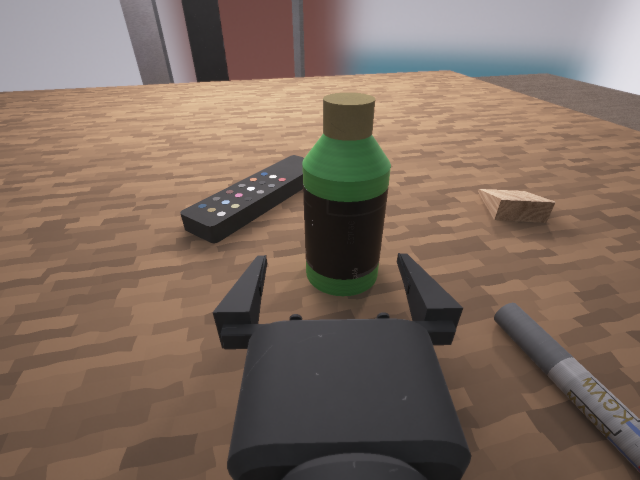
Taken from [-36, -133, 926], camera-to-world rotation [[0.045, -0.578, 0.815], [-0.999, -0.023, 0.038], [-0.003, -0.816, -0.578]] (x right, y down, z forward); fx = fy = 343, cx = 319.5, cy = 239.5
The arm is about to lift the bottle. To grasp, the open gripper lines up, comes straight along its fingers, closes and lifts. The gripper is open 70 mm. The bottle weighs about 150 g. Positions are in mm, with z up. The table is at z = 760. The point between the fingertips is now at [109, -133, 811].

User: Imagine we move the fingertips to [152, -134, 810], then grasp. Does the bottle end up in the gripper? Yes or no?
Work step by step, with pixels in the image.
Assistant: Open fingertips: [279, 219] and [388, 217]
Their height above the table: 50 mm
Way in: clear.
The fingers overlap it by 20 mm from their tips.
Width at the pads: 50 mm
Once gripped, the pads press on it about 20° from head-on.
Weight: about 150 g
Center of mass: [344, 211]
The pads can hold that.
Answer: Yes

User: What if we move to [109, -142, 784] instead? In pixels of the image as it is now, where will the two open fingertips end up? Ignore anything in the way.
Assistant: [286, 295] and [406, 293]

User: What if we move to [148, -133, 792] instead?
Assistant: [279, 245] and [385, 244]

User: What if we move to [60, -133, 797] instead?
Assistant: [251, 352] and [408, 349]

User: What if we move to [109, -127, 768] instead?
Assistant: [264, 314] and [379, 312]

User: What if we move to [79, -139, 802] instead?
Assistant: [271, 314] and [416, 311]

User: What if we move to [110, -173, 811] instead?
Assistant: [342, 260] and [473, 258]

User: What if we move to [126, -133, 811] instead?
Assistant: [271, 240] and [393, 239]
